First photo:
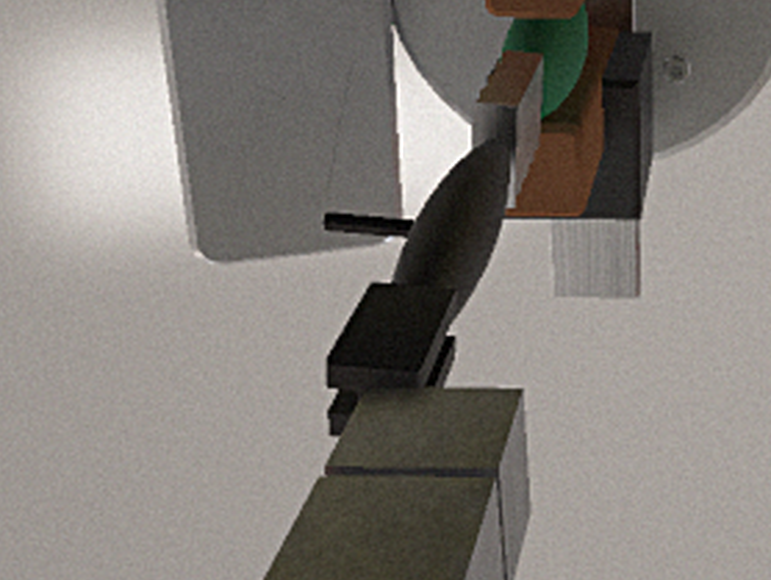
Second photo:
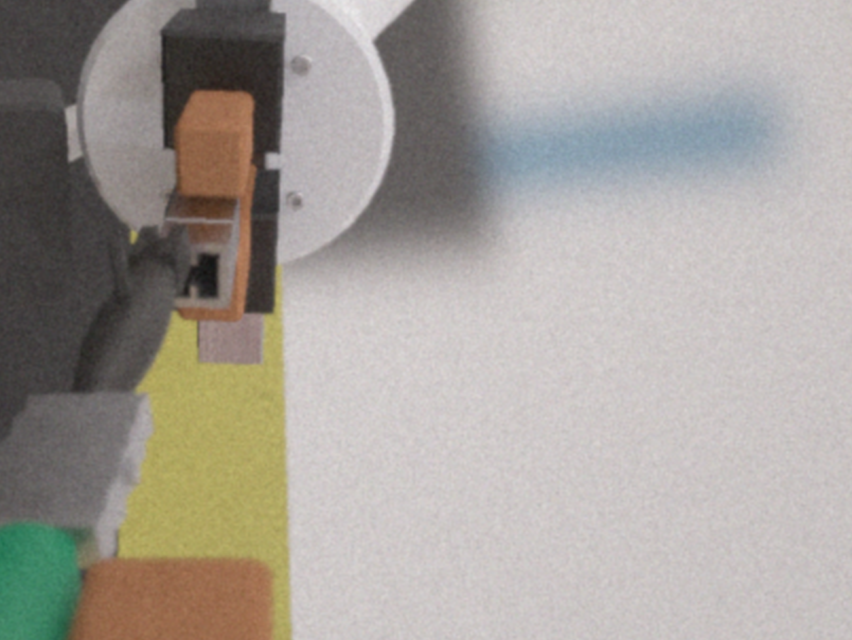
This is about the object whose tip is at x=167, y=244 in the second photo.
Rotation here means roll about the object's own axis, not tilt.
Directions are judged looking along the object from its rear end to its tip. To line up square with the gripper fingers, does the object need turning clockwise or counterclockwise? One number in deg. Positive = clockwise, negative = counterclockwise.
+5
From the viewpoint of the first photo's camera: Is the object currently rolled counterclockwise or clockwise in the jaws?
Clockwise
